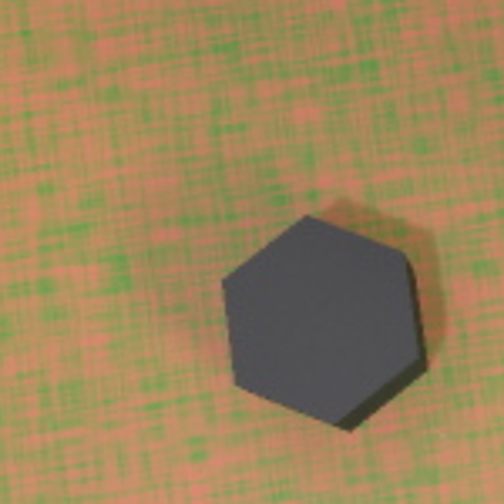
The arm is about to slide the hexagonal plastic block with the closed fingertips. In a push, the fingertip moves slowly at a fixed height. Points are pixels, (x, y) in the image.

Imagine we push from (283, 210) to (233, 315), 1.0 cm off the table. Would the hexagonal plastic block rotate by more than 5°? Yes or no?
Yes
